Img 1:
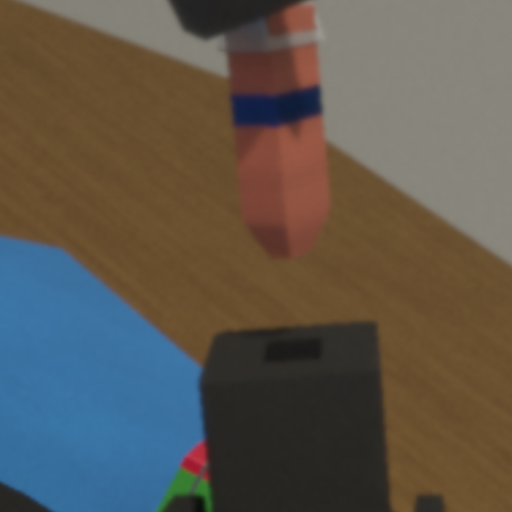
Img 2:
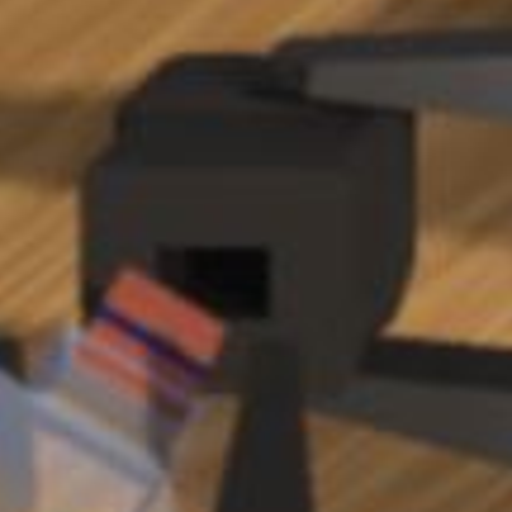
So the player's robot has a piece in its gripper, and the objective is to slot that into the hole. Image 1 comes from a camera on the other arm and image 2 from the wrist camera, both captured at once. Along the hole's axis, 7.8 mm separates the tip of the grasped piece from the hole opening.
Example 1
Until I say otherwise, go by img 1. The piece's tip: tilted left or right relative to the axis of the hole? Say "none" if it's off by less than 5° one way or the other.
none
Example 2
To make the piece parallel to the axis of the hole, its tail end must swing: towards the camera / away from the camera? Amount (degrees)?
away, 2°
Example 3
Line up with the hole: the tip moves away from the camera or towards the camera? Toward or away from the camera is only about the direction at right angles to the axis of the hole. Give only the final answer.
towards
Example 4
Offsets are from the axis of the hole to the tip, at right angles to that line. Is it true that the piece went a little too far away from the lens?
Yes
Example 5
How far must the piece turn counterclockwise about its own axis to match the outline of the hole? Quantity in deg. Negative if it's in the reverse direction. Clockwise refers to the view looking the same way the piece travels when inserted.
32
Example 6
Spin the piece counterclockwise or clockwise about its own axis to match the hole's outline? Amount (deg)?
counterclockwise, 32°
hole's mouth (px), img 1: (293, 350)
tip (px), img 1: (290, 254)
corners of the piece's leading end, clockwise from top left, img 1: (269, 257), (291, 249), (311, 250), (290, 259)
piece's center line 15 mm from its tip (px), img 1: (274, 74)
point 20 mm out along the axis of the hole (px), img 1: (273, 111)
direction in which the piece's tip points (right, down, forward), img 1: [0.03, 0.97, 0.26]
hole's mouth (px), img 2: (214, 283)
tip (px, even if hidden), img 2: (164, 311)
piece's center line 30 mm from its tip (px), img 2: (76, 485)
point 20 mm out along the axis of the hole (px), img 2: (155, 379)
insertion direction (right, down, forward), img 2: [0.04, -0.14, 0.99]
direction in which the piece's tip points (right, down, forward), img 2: [0.00, -0.14, 0.99]
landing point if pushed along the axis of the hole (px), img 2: (187, 277)
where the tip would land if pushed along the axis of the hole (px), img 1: (298, 344)
